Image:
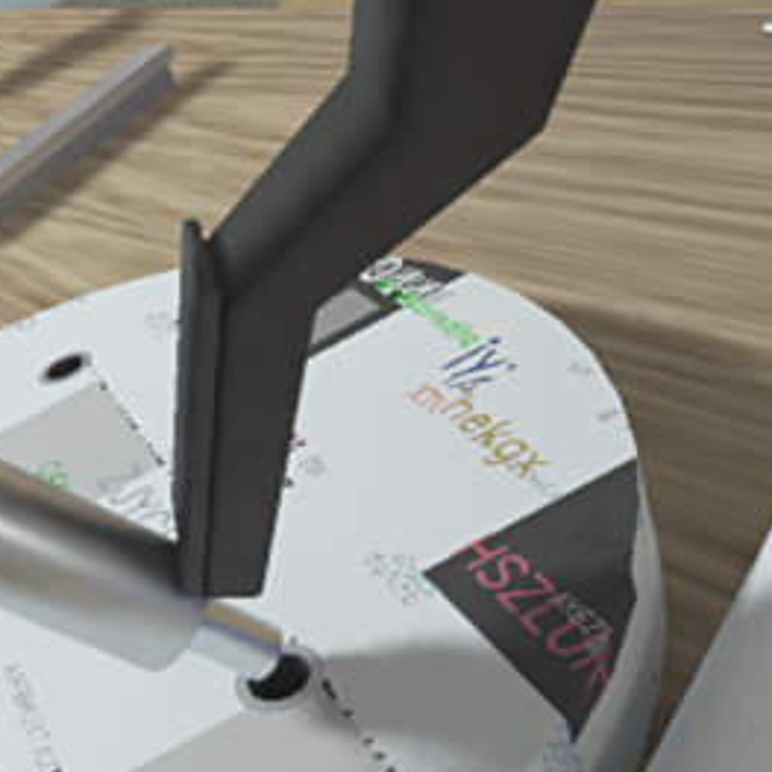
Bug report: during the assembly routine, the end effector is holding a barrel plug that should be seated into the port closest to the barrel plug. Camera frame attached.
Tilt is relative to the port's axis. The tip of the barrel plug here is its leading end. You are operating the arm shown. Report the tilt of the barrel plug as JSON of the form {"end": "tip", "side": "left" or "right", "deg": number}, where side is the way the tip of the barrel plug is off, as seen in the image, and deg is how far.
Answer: {"end": "tip", "side": "right", "deg": 35}
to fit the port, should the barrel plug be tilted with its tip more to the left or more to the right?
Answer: left
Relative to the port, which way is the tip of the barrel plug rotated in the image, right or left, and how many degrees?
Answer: Right, 35 degrees
